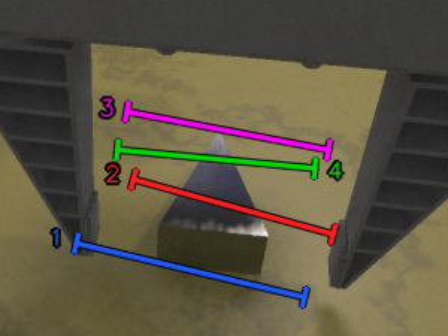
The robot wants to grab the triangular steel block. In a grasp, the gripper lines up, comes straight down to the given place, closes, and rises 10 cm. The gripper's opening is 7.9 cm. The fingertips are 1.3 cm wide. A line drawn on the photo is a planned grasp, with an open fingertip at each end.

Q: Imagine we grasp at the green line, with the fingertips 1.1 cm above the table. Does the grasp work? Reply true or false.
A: true
